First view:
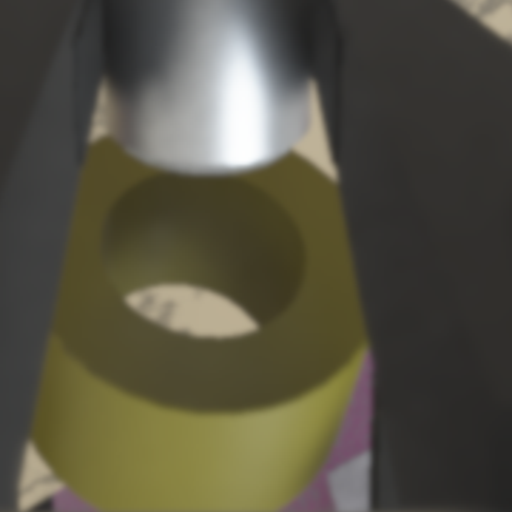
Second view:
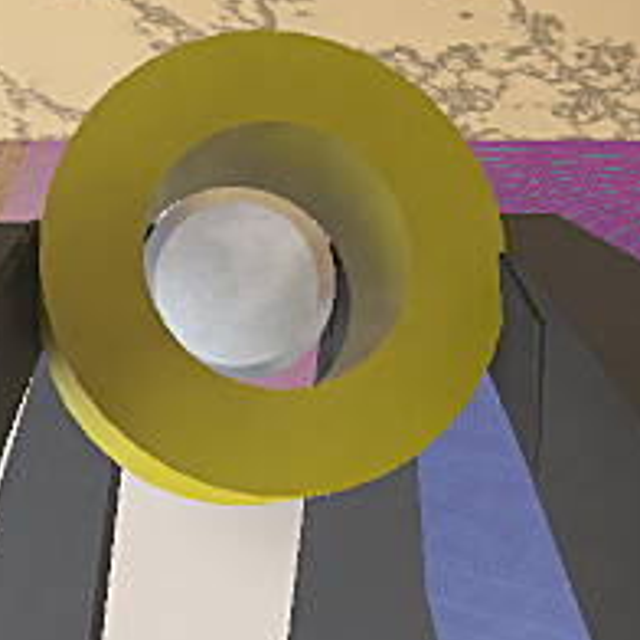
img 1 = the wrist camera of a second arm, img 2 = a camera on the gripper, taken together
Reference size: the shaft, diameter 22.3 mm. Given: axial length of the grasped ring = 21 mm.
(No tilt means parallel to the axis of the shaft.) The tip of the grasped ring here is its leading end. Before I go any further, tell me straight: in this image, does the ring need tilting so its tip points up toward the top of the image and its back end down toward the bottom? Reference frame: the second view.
Yes
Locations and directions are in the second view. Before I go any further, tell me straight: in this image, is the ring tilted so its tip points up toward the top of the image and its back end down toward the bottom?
No
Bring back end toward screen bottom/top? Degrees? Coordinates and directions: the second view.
Toward screen bottom, 17°
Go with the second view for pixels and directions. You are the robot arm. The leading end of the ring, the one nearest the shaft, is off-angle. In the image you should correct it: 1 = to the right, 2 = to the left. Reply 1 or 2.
1
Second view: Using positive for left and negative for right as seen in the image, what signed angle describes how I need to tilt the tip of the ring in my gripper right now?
-10°
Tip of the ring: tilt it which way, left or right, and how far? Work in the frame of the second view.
10° to the right
